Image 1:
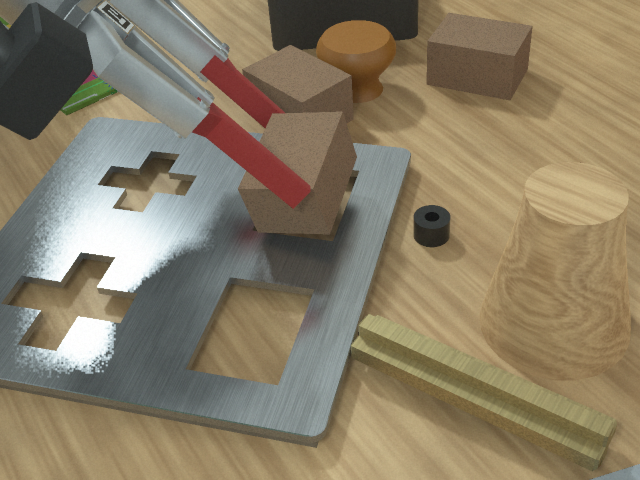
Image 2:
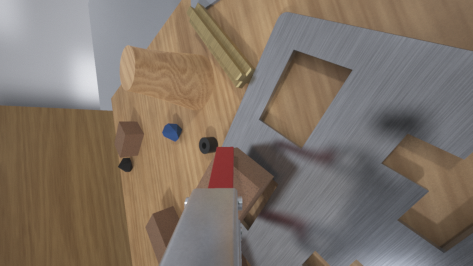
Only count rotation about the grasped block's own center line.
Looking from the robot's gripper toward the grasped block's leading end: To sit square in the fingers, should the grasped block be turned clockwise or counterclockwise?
Counterclockwise
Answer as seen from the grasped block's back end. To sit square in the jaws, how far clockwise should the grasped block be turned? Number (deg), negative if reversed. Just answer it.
-23
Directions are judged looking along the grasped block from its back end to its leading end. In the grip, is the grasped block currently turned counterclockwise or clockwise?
Clockwise
